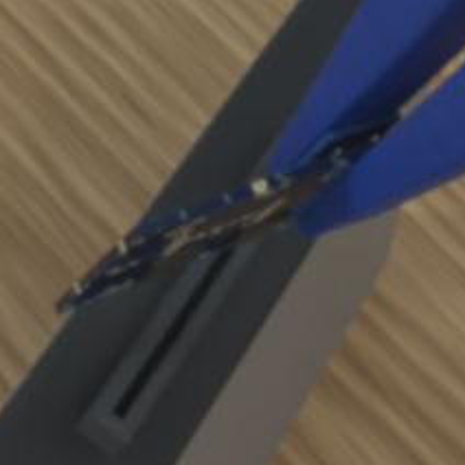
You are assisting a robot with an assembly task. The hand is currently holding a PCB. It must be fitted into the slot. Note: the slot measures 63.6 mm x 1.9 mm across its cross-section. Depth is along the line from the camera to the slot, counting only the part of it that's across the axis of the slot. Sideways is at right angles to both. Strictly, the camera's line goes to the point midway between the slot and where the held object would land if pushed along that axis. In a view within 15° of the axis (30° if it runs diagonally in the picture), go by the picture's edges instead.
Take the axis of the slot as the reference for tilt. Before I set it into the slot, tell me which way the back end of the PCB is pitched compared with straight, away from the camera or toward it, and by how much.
Toward the camera by 16°
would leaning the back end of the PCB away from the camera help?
yes
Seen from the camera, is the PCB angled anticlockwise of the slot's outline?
No
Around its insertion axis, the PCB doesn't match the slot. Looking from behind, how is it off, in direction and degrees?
Clockwise by 31°
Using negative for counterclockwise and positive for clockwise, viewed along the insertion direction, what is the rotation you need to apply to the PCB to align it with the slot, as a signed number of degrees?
-31°
